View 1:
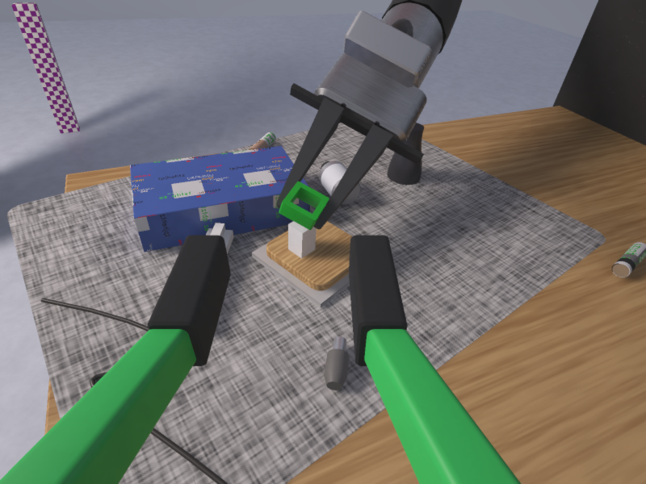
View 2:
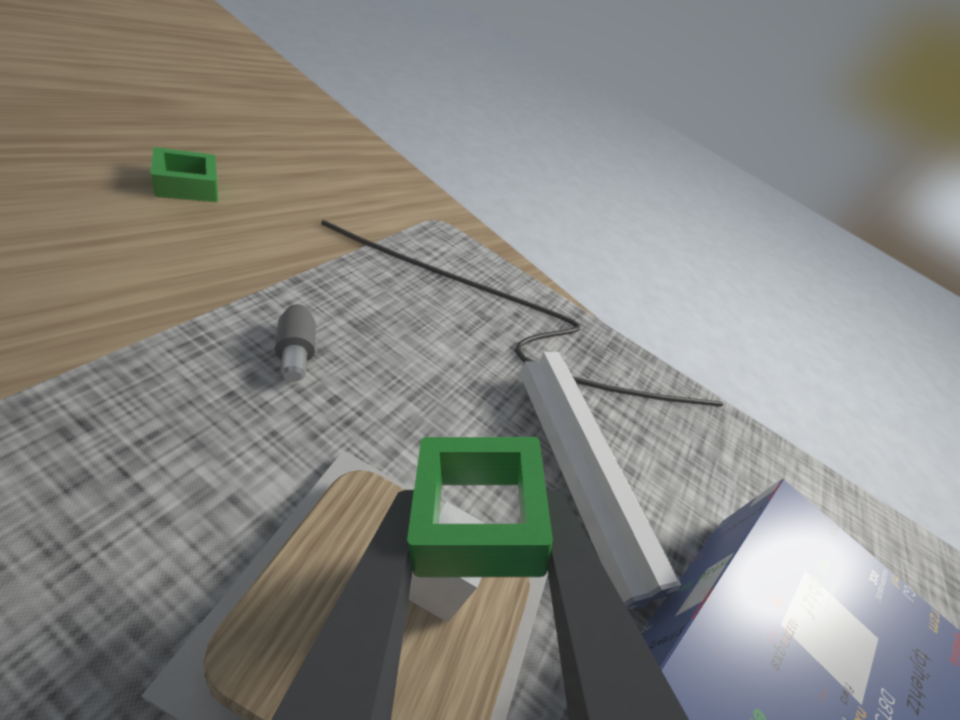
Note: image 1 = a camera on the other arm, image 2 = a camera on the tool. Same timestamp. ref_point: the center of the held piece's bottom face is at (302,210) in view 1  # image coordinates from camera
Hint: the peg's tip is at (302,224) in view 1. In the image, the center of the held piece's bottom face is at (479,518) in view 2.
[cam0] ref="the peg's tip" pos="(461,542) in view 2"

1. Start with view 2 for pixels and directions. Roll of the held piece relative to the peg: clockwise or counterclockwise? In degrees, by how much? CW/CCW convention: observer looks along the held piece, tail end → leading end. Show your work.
Across its leading end, its midline runs from (419,518) to (540,518)
Matched to the peg, that would run from (425,499) to (538,538)
So it's rolled about 21° counterclockwise
=> Counterclockwise, 21 degrees

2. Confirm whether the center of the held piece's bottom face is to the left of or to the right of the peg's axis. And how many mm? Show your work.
Leading end at (479,518), peg at (461,542)
Gap along the axis ≈ 13.8 mm
Pushed straight on, it lands at (463,543)
Its miss has a component of 2.6 px right
Scale that way ≈ 3.74 px/mm
Offset = 2.6 / 3.74 = 0.7 mm
=> Right, 0.7 mm

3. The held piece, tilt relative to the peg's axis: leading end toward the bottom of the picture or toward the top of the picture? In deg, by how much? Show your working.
Leading end at (479,518)
10 mm back along its center line: (479,492)
If it were straight, that would be at (493,498)
The difference has a component of 4.5 px toward the top of the picture
At about 3.98 px/mm, that's 4.5 / 3.98 = 1.1 mm
Its tail end leans asin(1.1 / 10) = 6° that way, so its leading end points toward the bottom of the picture
=> Down, 6 degrees

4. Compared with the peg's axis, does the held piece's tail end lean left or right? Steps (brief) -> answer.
Leading end at (479,518)
10 mm back along its center line: (479,492)
If it were straight, that would be at (493,498)
The difference has a component of 13.0 px left
At about 4.25 px/mm, that's 13.0 / 4.25 = 3.1 mm
Its tail end leans asin(3.1 / 10) = 18° that way, so its leading end points right
=> Left
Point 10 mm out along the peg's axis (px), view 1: (302,214)
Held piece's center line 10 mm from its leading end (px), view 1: (305,202)
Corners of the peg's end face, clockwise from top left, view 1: (288,224), (302,216), (316,224), (302,233)
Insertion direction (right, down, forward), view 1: [-0.06, 0.77, 0.64]
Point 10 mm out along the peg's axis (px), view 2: (472,524)
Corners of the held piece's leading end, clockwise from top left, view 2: (424,470), (535,470), (547,577), (412,577)
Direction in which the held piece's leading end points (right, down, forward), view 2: [0.00, 0.79, 0.61]
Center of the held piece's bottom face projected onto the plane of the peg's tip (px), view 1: (301,224)

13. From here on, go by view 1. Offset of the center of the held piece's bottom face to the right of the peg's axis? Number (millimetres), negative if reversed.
-0.6
